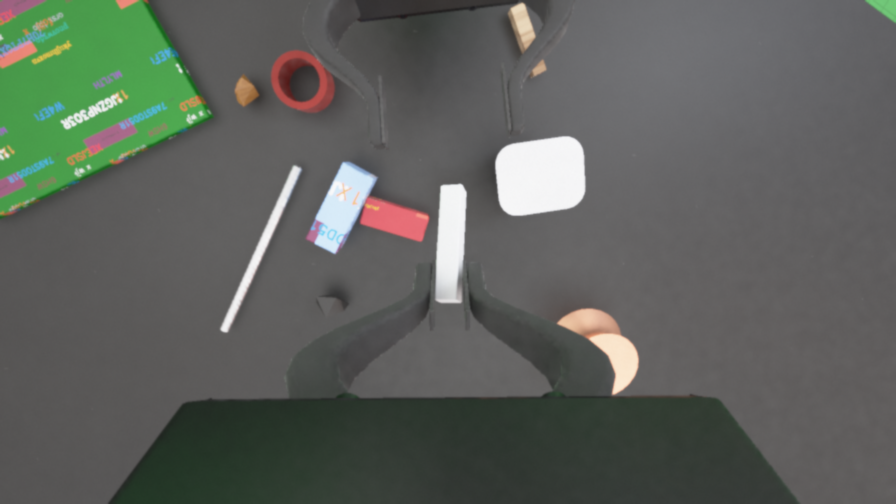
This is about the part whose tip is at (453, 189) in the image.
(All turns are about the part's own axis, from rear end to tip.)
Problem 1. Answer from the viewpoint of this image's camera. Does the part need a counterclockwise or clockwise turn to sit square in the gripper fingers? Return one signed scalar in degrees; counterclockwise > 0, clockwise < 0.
-14.8
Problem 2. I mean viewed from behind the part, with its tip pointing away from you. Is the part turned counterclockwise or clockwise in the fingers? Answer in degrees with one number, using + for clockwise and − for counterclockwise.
-14.8
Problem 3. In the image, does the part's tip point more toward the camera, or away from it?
Away
